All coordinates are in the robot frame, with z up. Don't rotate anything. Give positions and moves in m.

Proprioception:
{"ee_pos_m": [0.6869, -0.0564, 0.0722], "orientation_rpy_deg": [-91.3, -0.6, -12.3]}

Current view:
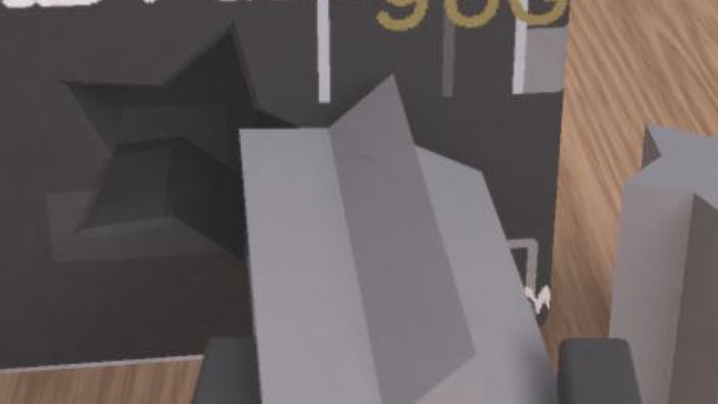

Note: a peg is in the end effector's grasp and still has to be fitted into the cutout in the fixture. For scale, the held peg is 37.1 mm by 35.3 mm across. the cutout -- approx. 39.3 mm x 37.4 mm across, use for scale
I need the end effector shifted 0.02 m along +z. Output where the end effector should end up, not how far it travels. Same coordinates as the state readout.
[0.6869, -0.0564, 0.0922]
